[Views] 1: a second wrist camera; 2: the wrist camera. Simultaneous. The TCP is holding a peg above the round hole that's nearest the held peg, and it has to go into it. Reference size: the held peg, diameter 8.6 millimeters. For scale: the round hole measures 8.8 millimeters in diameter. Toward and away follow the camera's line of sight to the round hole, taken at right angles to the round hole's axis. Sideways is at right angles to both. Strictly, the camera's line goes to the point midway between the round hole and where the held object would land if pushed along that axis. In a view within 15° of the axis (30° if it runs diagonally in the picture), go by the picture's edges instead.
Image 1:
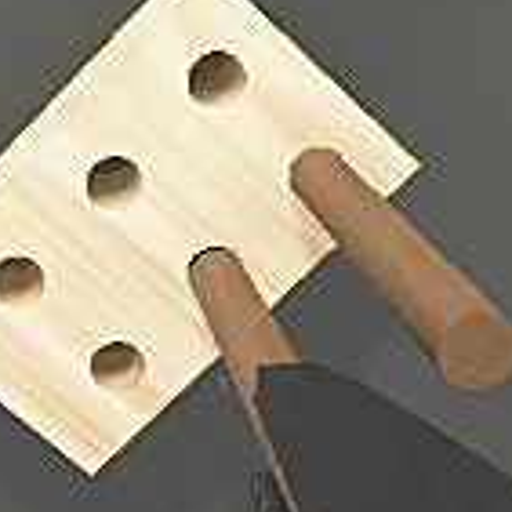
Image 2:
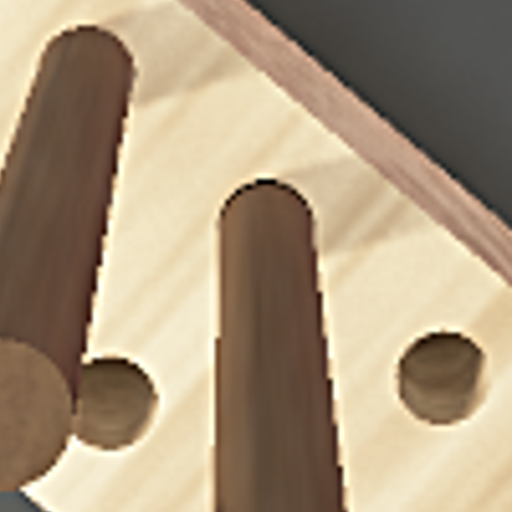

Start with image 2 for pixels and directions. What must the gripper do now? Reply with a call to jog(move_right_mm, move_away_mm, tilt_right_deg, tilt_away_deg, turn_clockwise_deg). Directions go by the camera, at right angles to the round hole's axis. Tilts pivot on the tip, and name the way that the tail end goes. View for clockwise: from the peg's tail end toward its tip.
jog(0.0, 0.1, 0, 0, 0)
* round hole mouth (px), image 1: (214, 273)
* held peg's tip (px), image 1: (217, 276)
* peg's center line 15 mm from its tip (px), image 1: (237, 316)
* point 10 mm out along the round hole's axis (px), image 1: (228, 299)
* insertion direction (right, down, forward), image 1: [0.00, -0.29, 0.96]
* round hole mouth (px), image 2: (266, 227)
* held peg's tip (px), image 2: (266, 231)
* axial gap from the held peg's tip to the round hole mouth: 1 mm
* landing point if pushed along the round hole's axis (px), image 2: (265, 225)
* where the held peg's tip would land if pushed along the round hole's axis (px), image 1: (215, 272)
